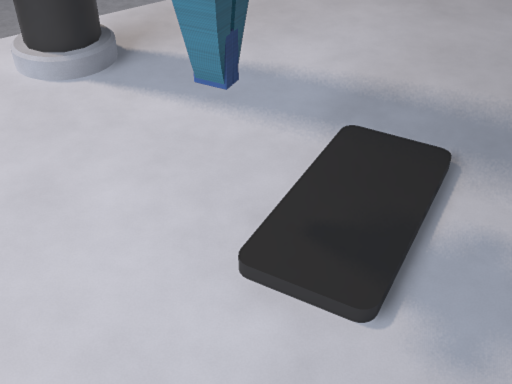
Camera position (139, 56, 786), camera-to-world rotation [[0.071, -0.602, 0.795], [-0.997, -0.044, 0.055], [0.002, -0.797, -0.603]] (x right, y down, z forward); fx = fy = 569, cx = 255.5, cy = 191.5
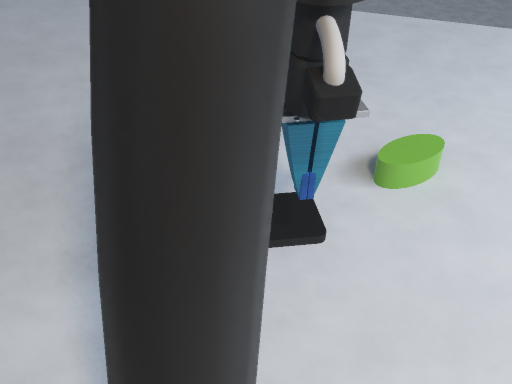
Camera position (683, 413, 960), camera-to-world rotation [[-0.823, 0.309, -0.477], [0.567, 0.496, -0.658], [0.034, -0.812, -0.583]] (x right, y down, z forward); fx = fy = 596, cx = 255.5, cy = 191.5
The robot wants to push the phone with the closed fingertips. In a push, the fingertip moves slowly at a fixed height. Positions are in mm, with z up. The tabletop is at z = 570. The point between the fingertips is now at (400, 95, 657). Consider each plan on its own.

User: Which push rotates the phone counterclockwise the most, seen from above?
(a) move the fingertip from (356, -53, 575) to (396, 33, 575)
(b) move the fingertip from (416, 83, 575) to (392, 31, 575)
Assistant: (b)

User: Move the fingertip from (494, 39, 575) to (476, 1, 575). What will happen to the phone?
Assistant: It slides, and turns clockwise by about 15° (seen from above).

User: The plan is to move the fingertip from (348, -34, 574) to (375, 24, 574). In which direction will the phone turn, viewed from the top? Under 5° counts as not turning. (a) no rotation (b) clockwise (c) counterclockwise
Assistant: b
